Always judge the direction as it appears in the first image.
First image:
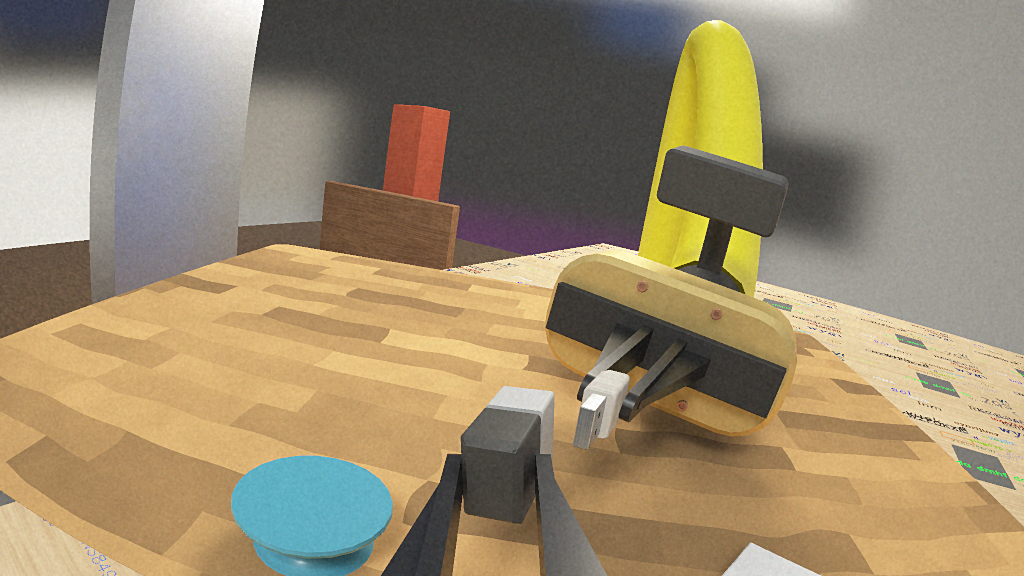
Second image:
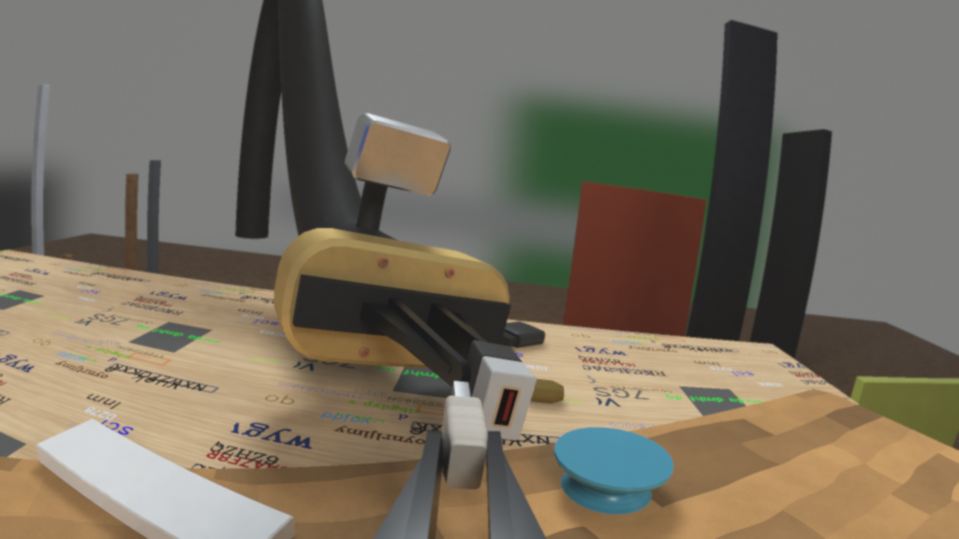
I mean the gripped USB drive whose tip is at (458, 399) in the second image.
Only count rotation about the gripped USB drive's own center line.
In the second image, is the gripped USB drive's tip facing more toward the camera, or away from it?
away
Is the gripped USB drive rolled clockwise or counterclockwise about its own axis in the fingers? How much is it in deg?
counterclockwise, 8 degrees
